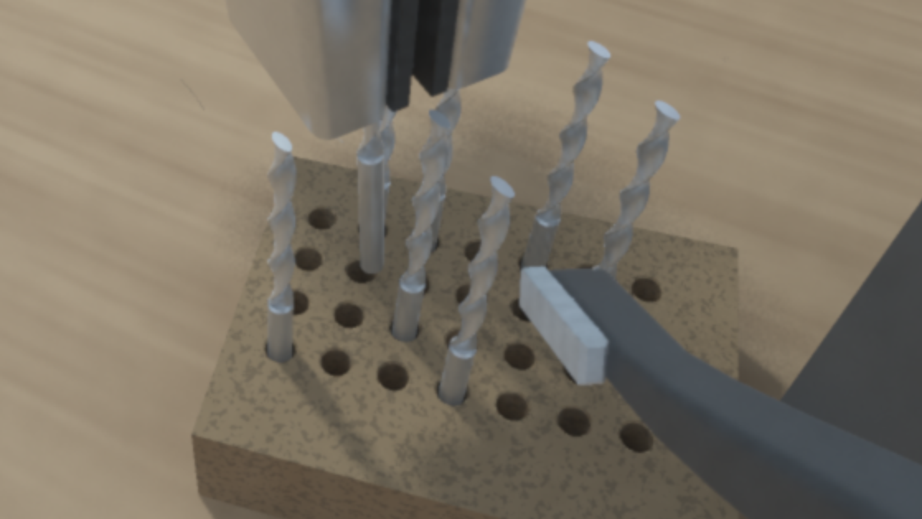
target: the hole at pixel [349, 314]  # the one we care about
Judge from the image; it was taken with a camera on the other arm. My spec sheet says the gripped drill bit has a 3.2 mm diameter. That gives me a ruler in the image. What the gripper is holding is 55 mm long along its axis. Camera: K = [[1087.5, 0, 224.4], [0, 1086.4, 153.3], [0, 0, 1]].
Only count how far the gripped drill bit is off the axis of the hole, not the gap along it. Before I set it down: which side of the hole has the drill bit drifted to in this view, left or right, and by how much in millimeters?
Right, 2.4 millimeters
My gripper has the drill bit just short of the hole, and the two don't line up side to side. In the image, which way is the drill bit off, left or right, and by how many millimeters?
Right, 2.4 mm
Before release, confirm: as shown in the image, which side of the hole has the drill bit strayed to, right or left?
Right
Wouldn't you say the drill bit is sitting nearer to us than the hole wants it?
No
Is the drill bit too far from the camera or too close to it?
Too far from the camera, by 6.8 mm.
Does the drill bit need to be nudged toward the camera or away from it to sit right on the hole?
Toward it
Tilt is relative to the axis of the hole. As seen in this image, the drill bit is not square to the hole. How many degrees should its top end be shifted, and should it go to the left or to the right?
4 degrees, to the right
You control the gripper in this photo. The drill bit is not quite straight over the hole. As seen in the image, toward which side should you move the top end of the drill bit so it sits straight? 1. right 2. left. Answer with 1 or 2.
1
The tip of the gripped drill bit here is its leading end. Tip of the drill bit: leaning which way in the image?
Right
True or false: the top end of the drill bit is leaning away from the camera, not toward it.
False
